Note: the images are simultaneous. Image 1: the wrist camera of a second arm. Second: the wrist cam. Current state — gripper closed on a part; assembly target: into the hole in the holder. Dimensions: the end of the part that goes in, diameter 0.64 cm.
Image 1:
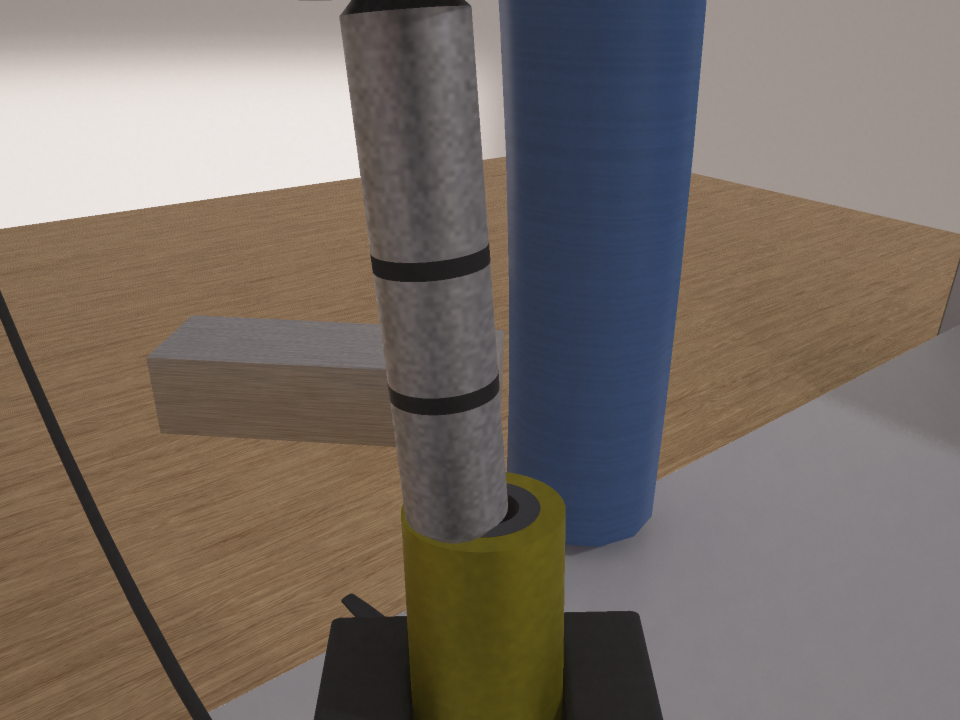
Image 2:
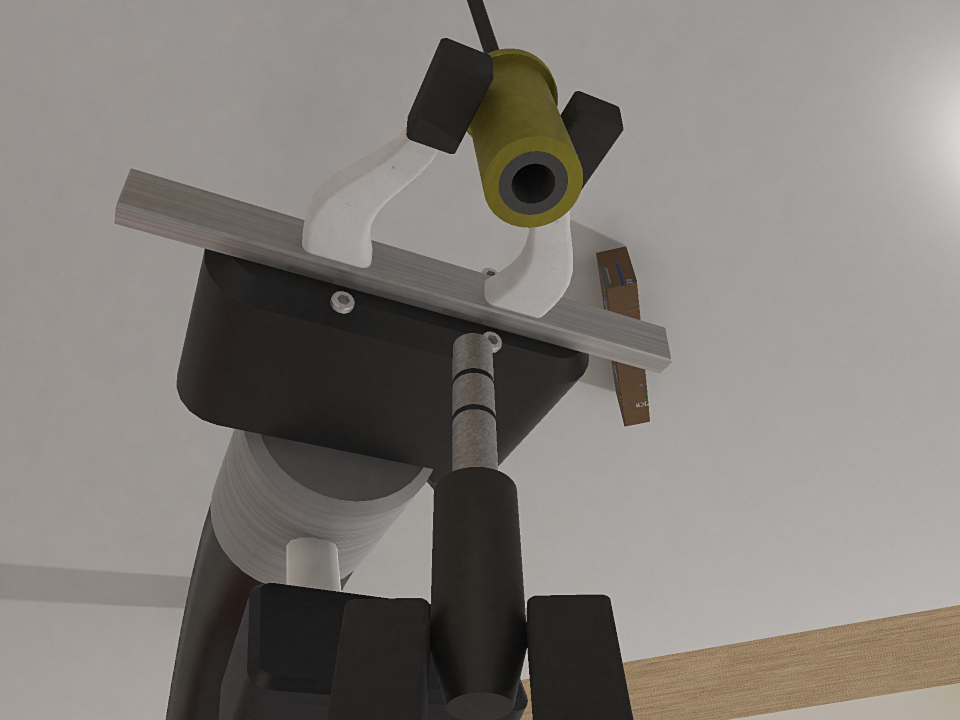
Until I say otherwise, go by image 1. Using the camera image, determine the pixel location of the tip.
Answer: (457, 522)

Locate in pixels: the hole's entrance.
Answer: (483, 507)

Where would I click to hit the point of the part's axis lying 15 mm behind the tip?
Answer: (434, 291)

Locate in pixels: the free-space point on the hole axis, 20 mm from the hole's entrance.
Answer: (478, 305)

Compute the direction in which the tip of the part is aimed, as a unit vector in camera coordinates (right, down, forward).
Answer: [0.07, 0.92, 0.38]

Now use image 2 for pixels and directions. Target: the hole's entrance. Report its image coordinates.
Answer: (533, 183)

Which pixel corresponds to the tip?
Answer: (472, 343)

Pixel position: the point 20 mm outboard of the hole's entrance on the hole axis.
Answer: (555, 253)

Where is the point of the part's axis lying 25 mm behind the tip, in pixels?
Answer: (474, 464)

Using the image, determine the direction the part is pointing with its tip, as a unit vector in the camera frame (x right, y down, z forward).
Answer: [-0.03, -0.69, 0.73]

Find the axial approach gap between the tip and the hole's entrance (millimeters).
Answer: 12.3 mm

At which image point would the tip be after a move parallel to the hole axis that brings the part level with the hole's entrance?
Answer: (465, 299)

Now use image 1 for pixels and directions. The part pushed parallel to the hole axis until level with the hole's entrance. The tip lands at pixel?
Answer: (463, 684)

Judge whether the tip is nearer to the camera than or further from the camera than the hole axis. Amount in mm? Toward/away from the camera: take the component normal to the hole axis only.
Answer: Nearer, 24.0 mm

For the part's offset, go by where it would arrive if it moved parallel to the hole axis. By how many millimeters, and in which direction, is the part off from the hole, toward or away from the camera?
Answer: 24.0 mm toward the camera

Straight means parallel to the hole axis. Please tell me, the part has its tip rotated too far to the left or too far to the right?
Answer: Too far to the right.

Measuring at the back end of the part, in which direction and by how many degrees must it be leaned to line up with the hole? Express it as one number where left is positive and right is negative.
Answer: -3°

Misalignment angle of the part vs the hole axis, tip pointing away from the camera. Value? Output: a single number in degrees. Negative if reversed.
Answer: 4

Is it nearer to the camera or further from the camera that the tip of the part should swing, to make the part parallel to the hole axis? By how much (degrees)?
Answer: Nearer, 4°

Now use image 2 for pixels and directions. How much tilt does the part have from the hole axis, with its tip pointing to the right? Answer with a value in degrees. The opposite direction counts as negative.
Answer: 5

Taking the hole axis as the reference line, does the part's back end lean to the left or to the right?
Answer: Left
